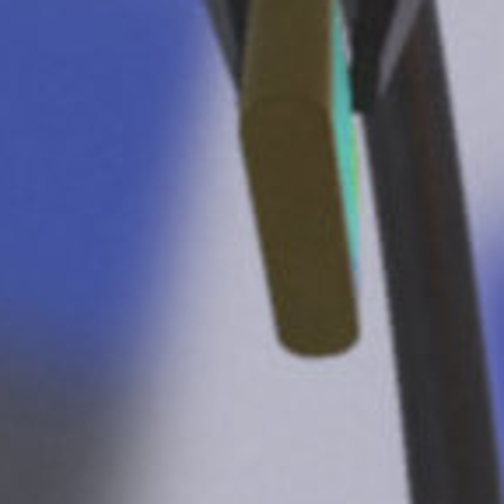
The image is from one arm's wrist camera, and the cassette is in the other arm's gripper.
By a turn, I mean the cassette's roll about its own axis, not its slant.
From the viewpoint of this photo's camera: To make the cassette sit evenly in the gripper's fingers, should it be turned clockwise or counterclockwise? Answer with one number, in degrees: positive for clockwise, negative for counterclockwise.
10

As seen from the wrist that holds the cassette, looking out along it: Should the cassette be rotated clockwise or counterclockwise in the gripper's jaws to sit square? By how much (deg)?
10° counterclockwise

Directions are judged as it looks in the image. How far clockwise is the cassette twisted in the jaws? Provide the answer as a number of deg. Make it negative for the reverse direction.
-10
